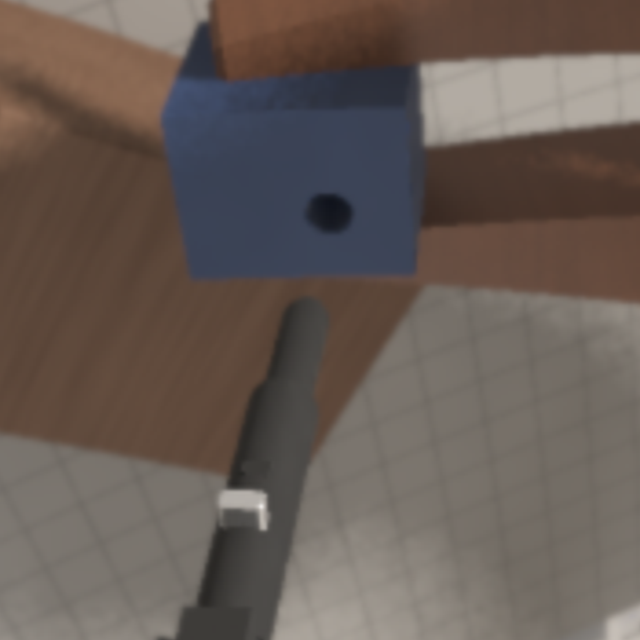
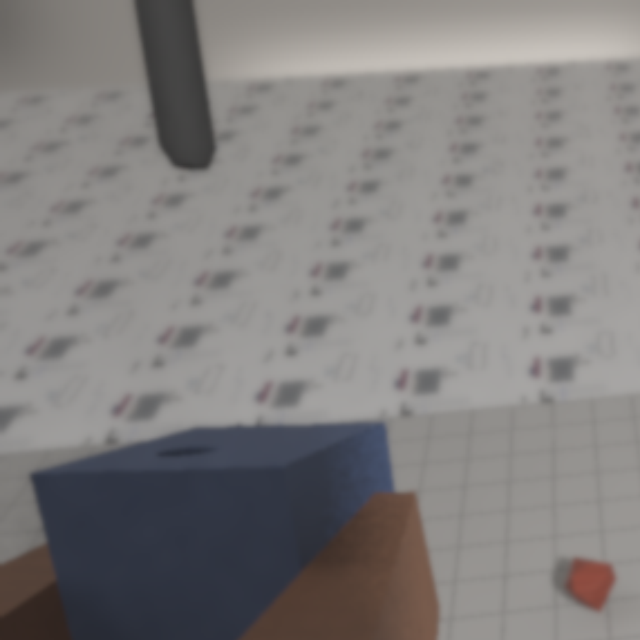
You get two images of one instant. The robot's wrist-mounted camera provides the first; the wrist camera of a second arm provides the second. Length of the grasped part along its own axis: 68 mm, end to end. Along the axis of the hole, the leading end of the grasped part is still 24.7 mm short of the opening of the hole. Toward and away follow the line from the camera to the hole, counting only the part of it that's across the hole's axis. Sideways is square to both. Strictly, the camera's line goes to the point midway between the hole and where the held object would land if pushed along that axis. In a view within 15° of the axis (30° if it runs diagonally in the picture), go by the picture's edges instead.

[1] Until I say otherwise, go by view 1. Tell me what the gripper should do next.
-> Swing the grasped part's rear end 2° right, pivoting on its leading end. Move the grasped part 5.9 mm away from the camera. Then slide it straight in.
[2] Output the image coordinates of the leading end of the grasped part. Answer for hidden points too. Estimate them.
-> (308, 308)
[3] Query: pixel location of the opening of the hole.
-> (328, 213)
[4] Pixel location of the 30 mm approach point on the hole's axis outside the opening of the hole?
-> (296, 393)
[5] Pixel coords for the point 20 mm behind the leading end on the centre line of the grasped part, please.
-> (272, 456)
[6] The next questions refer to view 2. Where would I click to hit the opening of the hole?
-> (188, 450)
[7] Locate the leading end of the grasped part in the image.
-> (191, 167)
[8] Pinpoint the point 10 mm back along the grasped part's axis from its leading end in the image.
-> (170, 37)
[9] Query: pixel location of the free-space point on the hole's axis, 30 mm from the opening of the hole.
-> (118, 103)
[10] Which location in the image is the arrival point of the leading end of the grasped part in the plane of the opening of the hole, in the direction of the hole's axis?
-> (243, 451)
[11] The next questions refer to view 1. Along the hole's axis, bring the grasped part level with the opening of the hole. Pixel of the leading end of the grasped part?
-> (334, 168)
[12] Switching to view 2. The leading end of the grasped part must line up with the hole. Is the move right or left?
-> left
